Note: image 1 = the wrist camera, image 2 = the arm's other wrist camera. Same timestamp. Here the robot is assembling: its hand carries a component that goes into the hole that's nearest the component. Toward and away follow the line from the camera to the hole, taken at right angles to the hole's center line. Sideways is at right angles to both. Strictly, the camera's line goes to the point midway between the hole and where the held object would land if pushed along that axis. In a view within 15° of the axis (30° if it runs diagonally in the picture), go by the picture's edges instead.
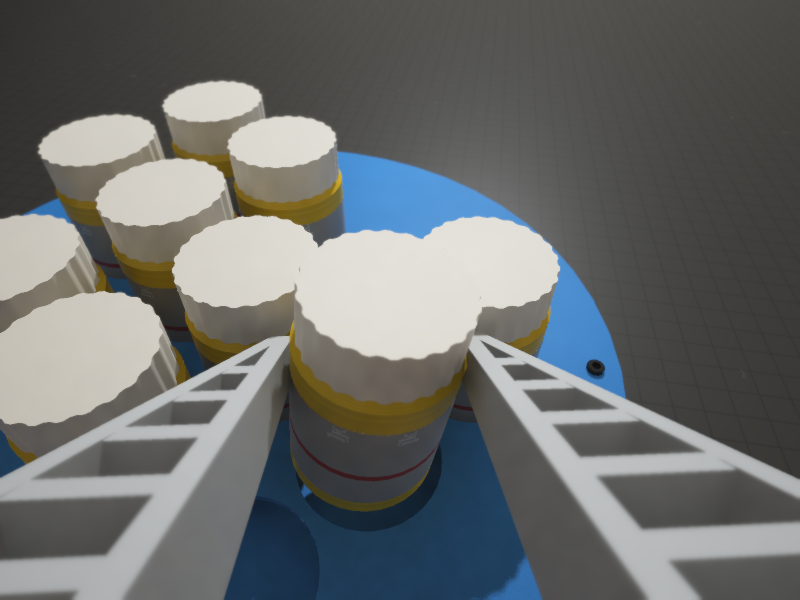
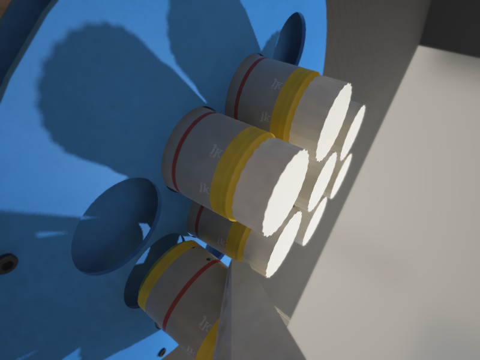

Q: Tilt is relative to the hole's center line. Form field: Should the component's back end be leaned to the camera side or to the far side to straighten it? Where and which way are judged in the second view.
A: The back end should be leaned 5° to the camera side.
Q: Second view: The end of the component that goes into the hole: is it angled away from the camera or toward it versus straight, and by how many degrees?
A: Toward the camera, 5°
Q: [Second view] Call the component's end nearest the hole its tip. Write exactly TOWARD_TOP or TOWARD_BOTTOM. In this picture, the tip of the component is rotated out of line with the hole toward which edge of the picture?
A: TOWARD_TOP
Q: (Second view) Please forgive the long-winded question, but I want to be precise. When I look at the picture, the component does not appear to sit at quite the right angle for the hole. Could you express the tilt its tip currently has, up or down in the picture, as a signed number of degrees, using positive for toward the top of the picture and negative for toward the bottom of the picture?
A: +5°
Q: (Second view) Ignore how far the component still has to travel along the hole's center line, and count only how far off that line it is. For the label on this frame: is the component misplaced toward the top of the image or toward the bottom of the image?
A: Top
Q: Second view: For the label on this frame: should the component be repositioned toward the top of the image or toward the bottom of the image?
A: Bottom
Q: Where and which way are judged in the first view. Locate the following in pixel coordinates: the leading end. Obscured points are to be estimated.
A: (362, 445)
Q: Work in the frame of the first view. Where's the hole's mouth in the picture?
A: (369, 457)
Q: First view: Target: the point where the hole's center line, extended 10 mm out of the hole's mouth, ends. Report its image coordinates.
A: (368, 436)
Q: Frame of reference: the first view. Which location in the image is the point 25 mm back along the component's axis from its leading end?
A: (372, 385)
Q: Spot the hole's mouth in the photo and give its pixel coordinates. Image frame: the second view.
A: (157, 270)
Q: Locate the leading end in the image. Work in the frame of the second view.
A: (166, 270)
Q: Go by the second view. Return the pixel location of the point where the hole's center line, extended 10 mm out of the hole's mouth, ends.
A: (174, 282)
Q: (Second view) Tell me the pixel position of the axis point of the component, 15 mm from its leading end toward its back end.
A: (191, 292)
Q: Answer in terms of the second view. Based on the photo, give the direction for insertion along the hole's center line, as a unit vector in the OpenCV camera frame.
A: [-0.83, -0.39, 0.40]
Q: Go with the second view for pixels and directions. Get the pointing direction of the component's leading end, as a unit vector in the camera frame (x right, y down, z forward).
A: [-0.79, -0.51, 0.36]
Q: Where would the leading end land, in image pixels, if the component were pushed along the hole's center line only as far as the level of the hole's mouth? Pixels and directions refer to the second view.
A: (160, 266)
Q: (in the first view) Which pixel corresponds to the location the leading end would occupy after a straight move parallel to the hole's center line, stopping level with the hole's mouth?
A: (362, 453)
